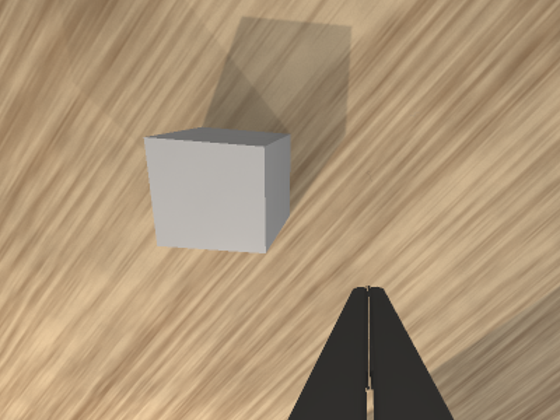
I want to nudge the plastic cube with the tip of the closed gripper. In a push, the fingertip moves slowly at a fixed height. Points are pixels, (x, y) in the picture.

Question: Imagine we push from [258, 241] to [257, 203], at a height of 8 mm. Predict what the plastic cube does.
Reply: It slides, and turns counterclockwise by about 5° (seen from above).
